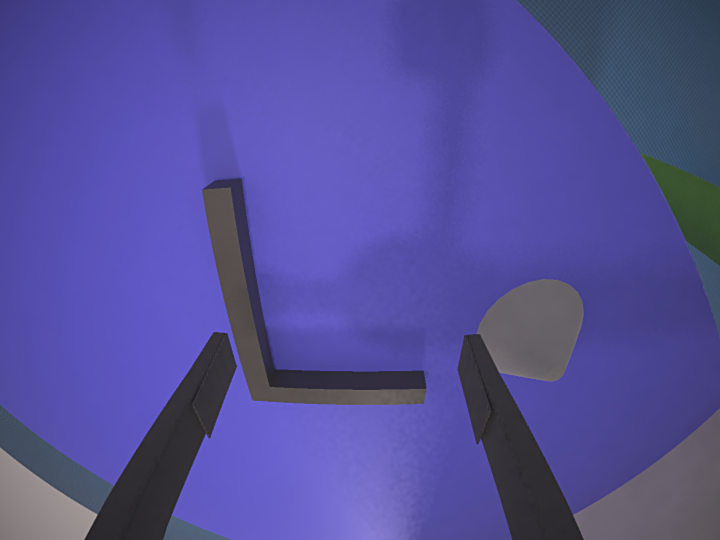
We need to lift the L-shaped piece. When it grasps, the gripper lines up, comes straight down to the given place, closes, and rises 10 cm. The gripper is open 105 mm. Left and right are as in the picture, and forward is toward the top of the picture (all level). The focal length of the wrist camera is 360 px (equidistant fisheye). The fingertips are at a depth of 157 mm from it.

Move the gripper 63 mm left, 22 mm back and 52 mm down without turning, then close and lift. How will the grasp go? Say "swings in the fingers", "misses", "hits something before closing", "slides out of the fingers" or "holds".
holds
